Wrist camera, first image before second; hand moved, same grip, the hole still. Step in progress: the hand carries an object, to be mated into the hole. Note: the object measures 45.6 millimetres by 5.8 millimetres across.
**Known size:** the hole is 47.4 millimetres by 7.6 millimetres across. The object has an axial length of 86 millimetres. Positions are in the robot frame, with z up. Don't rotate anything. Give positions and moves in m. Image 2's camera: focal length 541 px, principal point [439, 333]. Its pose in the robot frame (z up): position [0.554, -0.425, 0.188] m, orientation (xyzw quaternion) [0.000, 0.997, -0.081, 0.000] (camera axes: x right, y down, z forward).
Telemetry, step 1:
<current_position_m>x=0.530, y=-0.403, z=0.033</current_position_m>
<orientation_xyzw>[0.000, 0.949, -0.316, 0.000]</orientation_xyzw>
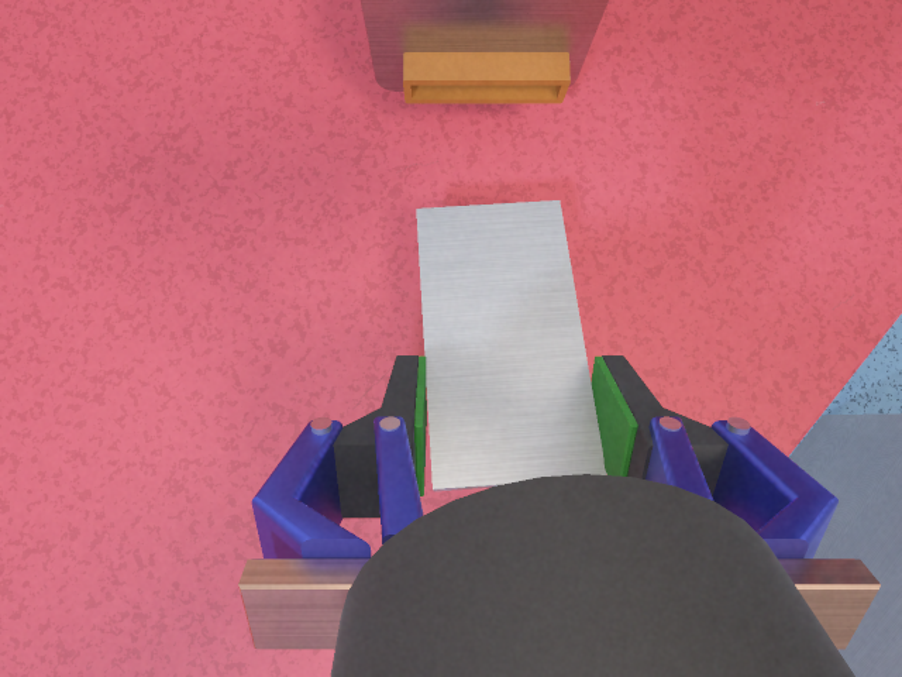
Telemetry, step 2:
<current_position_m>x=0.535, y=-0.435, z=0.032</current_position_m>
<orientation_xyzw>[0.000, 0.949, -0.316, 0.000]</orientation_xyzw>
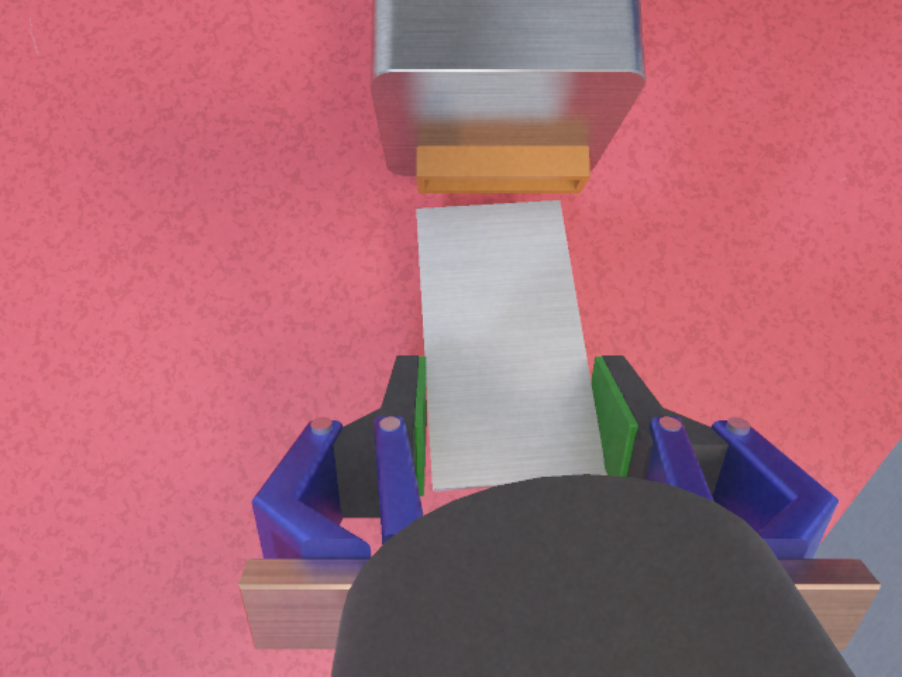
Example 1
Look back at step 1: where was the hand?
x=0.530, y=-0.403, z=0.033

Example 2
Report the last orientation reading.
[0.000, 0.949, -0.316, 0.000]
